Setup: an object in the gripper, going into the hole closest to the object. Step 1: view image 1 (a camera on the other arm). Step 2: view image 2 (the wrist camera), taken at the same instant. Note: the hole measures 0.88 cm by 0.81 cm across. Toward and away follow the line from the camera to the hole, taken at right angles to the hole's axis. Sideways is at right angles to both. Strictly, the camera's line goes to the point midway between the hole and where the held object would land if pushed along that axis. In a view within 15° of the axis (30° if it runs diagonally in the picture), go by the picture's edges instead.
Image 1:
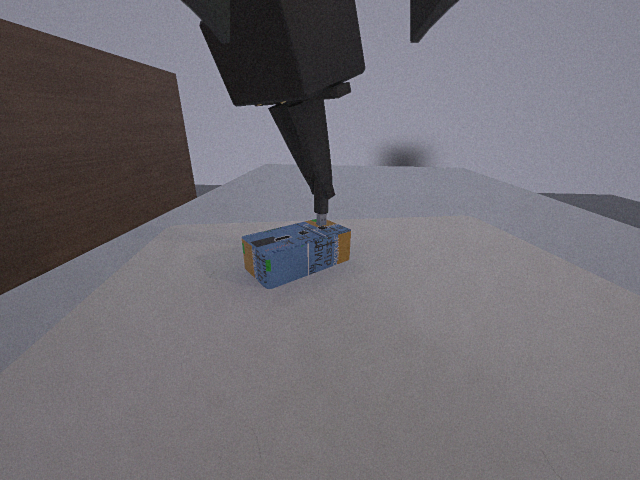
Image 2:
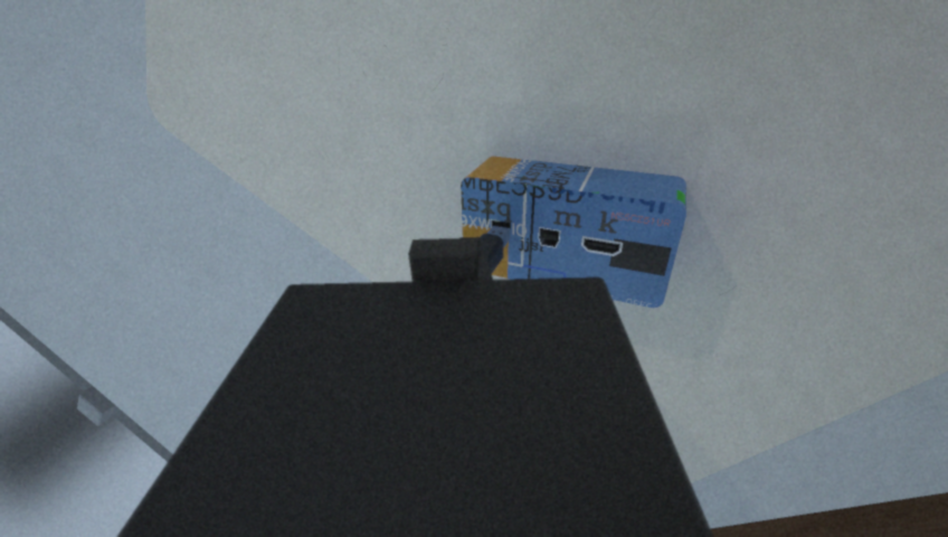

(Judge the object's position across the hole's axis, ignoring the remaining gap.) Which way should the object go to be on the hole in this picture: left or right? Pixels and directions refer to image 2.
left
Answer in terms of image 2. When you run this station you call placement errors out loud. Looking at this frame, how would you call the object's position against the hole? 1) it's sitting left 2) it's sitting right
2
